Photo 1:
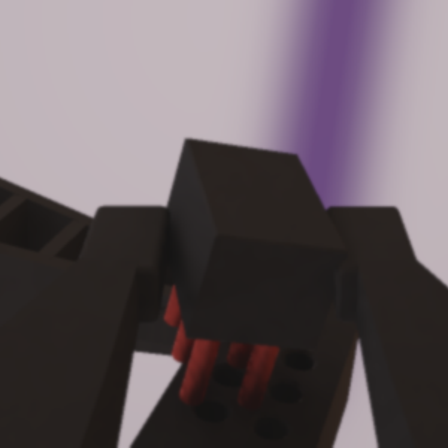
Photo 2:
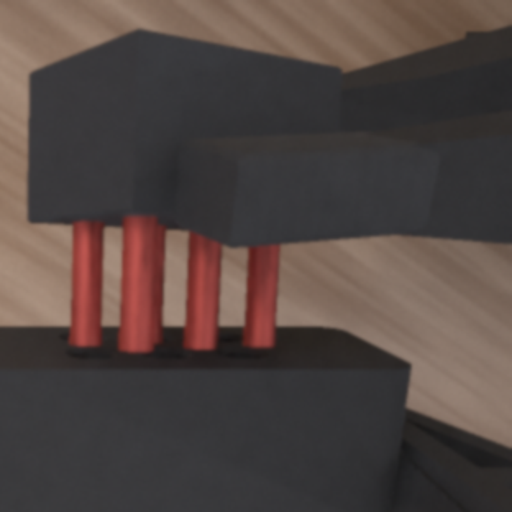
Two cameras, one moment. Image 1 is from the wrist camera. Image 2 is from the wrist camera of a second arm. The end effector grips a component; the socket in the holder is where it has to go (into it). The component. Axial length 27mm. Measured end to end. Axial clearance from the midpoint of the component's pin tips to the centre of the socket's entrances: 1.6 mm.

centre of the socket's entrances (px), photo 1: (257, 382)

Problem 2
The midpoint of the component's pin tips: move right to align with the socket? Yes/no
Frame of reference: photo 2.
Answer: no

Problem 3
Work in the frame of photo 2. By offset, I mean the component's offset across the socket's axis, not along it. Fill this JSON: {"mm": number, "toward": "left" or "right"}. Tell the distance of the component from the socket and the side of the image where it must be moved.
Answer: {"mm": 1, "toward": "left"}

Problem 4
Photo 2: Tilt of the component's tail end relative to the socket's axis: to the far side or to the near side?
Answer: far side

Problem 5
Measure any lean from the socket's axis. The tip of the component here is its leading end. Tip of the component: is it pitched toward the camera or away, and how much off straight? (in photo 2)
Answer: Toward, 9°
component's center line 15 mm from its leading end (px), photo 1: (237, 267)

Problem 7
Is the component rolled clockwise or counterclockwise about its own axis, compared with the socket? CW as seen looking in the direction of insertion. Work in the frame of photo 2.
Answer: counterclockwise

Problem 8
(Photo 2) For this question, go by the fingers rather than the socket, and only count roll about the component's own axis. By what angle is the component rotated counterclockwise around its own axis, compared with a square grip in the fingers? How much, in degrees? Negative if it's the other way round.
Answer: 12
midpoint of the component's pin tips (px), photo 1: (210, 358)
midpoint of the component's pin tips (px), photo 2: (172, 345)
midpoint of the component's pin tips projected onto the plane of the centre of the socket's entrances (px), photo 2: (171, 359)
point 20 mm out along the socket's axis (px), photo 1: (275, 251)
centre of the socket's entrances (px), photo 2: (158, 344)

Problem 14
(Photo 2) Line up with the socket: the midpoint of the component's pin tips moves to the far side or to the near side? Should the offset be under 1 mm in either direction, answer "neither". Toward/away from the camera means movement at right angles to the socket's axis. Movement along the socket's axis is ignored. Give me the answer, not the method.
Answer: far side

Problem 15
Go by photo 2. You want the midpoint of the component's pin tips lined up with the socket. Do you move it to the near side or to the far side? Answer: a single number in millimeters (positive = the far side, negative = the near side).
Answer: 7
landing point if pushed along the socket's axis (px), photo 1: (209, 368)
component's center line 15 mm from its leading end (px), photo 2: (178, 194)

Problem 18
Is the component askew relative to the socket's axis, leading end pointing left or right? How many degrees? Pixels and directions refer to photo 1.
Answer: left, 8°

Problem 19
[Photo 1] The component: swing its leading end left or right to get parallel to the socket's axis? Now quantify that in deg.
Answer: right, 8°

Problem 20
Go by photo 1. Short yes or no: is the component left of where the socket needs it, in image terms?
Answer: Yes

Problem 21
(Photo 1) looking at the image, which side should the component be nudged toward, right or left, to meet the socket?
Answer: right

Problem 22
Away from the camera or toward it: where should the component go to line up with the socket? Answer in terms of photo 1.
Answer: Toward it

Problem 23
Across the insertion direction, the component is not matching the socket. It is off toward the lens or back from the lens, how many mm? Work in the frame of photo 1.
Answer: Back from the lens, 2 mm.
